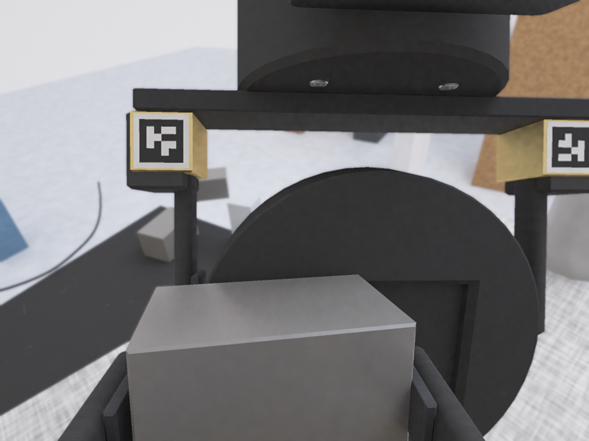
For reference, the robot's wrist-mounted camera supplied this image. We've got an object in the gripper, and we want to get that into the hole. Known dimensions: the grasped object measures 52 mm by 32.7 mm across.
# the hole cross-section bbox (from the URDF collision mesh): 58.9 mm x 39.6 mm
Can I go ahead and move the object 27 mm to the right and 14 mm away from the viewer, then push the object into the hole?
No. Swing the object's rear end 9 deg to the left, pivoting on its leading end. Then make that move, and slide it straight in.

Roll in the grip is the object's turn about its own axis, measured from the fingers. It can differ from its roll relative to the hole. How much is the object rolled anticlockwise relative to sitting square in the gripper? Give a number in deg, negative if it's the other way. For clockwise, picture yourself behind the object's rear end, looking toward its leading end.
0
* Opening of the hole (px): (365, 351)
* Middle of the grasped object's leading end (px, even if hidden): (263, 338)
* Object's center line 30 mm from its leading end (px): (282, 416)
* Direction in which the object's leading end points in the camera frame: [-0.20, -0.17, 0.97]
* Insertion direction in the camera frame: [-0.05, -0.21, 0.98]
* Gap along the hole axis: 5 mm
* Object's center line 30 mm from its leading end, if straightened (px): (258, 424)
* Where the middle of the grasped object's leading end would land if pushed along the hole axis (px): (263, 328)
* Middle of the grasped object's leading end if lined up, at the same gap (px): (370, 362)
